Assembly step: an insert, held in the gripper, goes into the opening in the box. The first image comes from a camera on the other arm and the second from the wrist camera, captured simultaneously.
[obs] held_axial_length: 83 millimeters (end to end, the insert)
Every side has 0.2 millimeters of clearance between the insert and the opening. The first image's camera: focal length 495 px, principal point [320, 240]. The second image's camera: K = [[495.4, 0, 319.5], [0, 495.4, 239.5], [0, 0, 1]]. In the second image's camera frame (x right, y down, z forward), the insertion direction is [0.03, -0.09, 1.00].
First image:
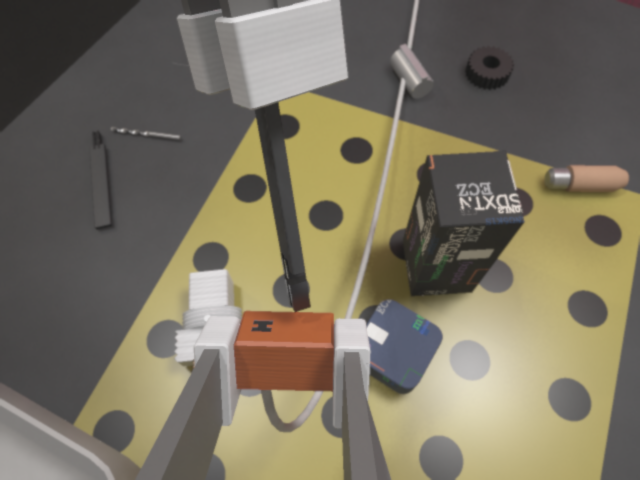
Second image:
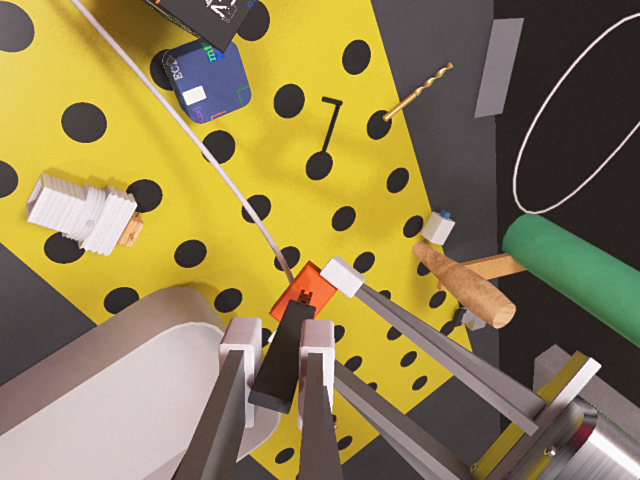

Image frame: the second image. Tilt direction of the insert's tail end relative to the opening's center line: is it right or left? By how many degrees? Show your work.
Tip at [305, 295]
50 mm back along its center line: [288, 347]
If it were straight, that would be at [296, 328]
The difference has a component of 8.7 px left
At about 3.15 px/mm, that's 8.7 / 3.15 = 2.8 mm
Its tail end leans asin(2.8 / 50) = 3° that way, so its tip points right
So: left, 3 deg
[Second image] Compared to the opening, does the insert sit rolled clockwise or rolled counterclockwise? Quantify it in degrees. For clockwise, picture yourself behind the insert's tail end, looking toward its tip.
counterclockwise, 22 deg
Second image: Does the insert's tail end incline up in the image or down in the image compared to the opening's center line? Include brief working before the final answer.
Tip at [305, 295]
50 mm back along its center line: [288, 347]
If it were straight, that would be at [296, 328]
The difference has a component of 19.7 px down in the image
At about 3.09 px/mm, that's 19.7 / 3.09 = 6.4 mm
Its tail end leans asin(6.4 / 50) = 7° that way, so its tip points up in the image
So: down
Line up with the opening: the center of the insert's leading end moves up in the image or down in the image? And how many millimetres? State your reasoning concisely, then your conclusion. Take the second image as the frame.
Tip at [305, 295], opening at [293, 314]
Gap along the axis ≈ 6.1 mm
Pushed straight in, it lands at [306, 293]
Its miss has a component of 21.5 px up in the image
Scale that way ≈ 2.29 px/mm
Offset = 21.5 / 2.29 = 9.4 mm
So: down, 9.4 mm
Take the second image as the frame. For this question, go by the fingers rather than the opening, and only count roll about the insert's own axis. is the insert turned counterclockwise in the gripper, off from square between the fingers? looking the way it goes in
no
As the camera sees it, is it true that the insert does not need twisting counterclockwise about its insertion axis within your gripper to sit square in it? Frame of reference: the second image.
No
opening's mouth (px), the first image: [262, 325]
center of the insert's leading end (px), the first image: [300, 305]
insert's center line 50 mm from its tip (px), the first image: [270, 132]
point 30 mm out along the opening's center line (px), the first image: [258, 229]
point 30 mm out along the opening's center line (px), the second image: [287, 333]
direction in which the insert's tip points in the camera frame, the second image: [0.08, -0.22, 0.97]
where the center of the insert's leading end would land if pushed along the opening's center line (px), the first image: [300, 324]
